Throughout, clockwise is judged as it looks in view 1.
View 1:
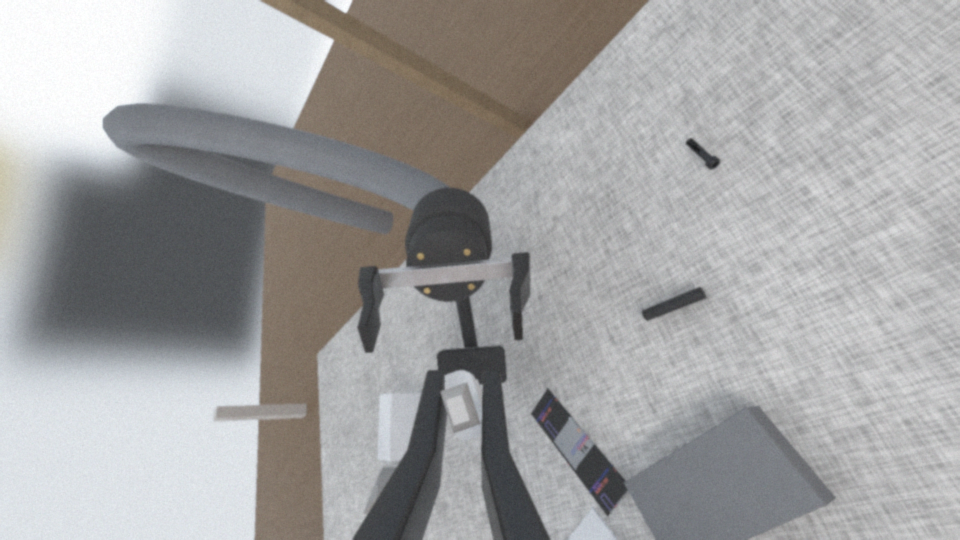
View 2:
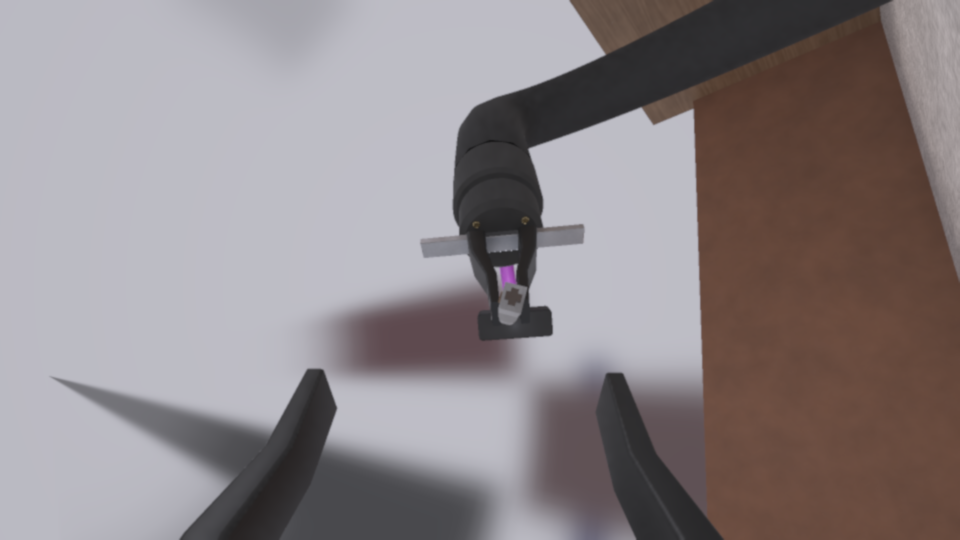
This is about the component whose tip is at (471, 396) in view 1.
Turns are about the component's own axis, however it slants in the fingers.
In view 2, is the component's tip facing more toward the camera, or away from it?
toward
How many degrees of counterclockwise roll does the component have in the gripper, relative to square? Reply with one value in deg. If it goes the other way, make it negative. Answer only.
19
